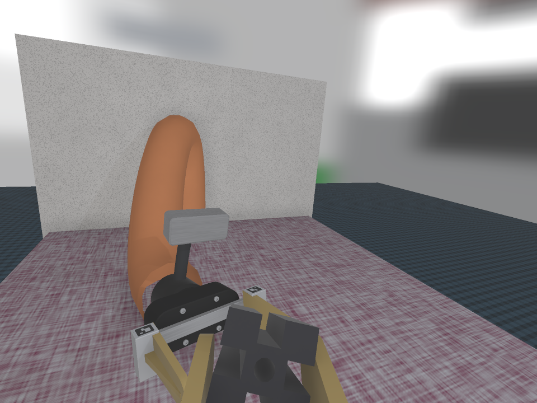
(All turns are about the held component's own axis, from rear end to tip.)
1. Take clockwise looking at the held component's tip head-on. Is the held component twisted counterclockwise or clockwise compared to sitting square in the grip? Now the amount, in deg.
11° counterclockwise
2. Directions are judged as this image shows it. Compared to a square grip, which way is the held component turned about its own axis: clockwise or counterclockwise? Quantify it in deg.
11° clockwise
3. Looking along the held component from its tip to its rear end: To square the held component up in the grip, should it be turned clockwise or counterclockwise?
Clockwise
